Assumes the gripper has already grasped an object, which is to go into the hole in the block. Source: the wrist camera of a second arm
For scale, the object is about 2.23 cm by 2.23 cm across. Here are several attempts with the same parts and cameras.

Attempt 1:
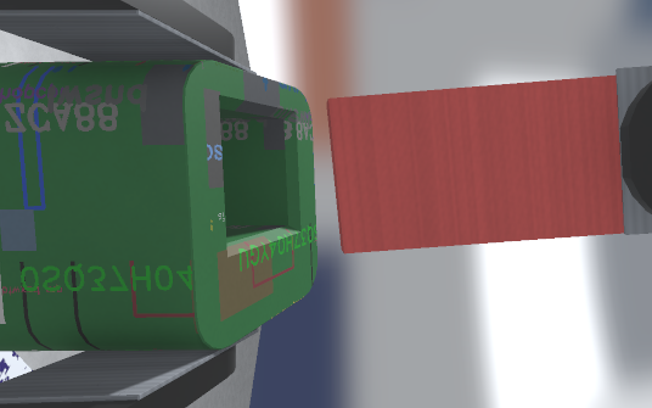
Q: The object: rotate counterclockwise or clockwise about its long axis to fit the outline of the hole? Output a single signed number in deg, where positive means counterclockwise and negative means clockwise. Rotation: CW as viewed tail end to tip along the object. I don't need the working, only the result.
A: 0.0
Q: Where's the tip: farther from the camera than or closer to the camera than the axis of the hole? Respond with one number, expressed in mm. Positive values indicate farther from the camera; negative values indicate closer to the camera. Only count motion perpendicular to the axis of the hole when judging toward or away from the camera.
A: -15.3
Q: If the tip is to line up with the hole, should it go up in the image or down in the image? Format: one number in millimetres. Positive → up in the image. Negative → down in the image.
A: 0.2
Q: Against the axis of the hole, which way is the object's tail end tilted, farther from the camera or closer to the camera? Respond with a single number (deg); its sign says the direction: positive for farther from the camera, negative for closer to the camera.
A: -0.5

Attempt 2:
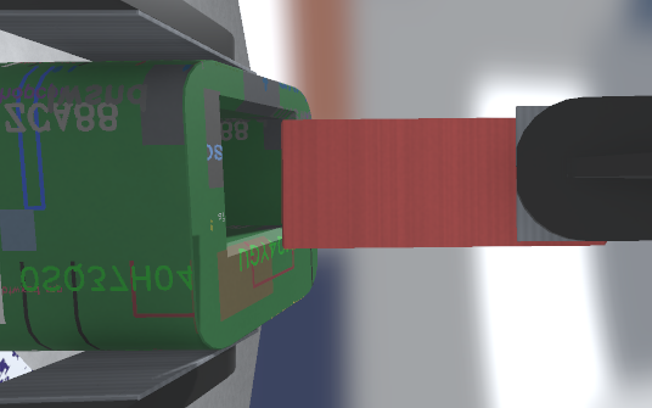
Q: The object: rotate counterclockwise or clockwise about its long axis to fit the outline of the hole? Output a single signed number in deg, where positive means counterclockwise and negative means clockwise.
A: 4.2
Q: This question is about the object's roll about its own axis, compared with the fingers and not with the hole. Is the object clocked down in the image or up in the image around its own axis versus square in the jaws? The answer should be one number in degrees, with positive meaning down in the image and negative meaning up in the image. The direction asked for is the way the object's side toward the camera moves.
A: 5.4
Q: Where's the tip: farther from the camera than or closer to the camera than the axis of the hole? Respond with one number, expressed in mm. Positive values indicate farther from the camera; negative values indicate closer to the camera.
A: -1.7
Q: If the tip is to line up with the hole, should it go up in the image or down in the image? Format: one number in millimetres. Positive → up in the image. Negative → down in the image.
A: 2.3
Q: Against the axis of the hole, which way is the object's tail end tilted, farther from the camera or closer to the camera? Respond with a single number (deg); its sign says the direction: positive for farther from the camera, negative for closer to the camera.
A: 0.6

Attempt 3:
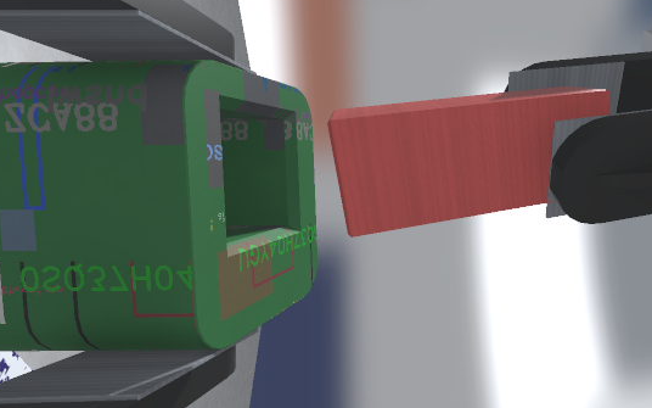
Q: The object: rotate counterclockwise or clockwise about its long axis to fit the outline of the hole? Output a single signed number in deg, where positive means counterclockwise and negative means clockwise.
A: -11.8
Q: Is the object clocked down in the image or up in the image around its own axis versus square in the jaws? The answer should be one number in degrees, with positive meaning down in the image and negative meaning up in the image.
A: -19.0
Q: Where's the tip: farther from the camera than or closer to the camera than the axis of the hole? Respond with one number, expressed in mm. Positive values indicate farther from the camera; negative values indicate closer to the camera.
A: 2.3
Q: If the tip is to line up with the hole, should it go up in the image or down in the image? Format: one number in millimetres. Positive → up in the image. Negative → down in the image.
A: -0.9
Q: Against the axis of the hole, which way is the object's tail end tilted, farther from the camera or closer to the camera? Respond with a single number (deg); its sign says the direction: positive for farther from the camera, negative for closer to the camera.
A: 17.1

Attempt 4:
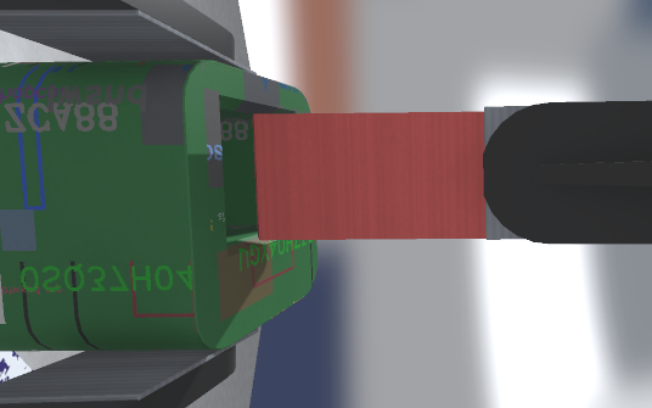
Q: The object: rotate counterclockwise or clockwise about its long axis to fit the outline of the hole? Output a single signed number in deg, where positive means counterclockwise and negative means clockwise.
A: 0.0
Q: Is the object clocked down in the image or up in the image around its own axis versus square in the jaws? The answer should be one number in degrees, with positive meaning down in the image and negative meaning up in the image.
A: 0.0
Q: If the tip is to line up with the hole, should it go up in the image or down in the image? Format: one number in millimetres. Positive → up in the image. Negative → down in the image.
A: 0.3
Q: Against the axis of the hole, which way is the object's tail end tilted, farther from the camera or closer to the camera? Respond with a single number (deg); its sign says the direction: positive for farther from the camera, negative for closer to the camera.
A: 0.1

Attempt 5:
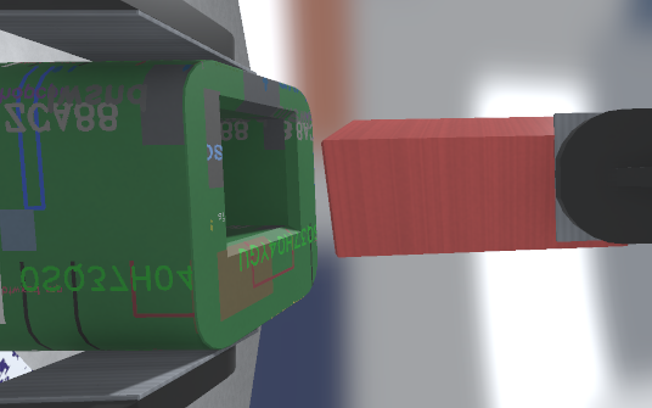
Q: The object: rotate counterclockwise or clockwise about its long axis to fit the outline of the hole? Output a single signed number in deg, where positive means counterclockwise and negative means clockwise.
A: -13.7
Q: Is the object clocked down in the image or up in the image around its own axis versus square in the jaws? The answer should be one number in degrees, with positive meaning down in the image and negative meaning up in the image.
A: 14.4
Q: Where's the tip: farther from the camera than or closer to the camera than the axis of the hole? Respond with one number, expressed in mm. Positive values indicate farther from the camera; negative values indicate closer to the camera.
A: 1.0
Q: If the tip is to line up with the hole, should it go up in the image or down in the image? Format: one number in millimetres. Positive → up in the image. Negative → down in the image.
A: 2.0
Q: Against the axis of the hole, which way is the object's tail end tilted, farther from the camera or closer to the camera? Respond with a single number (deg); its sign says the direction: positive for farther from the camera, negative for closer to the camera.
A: 5.0
